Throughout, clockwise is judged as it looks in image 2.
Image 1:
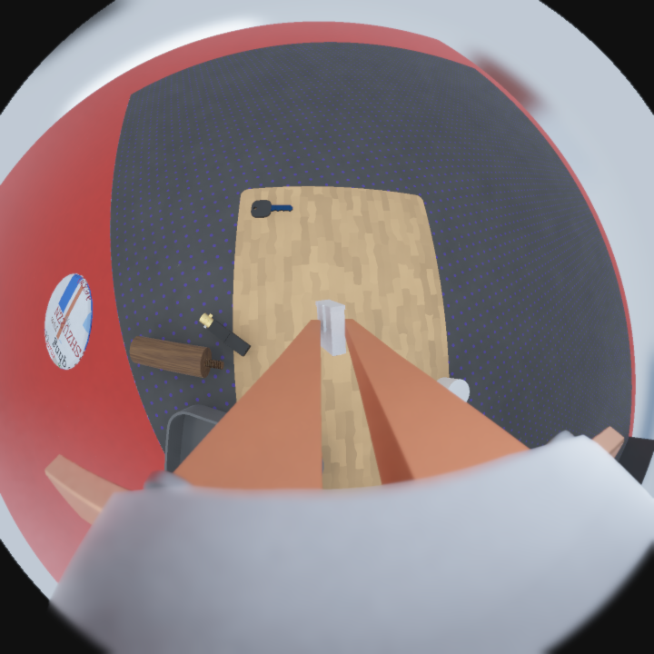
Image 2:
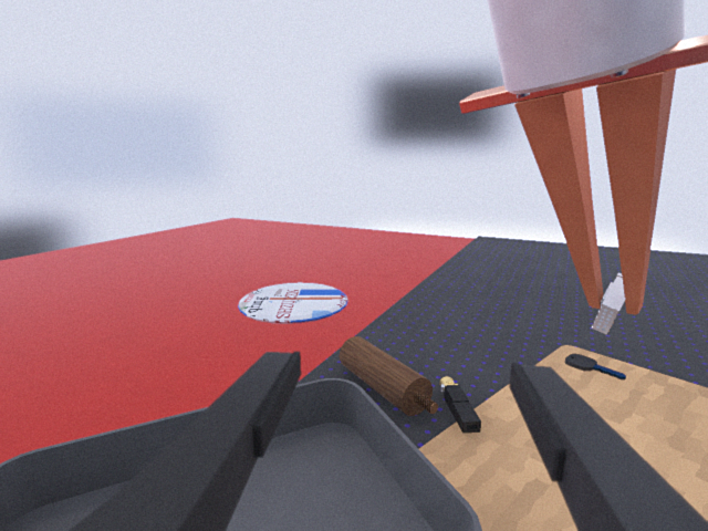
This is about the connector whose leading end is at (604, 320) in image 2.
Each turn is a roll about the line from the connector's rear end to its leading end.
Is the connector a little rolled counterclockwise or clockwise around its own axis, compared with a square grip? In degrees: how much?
22 degrees clockwise
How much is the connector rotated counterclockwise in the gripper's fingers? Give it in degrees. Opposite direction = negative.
-22
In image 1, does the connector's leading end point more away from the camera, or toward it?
away
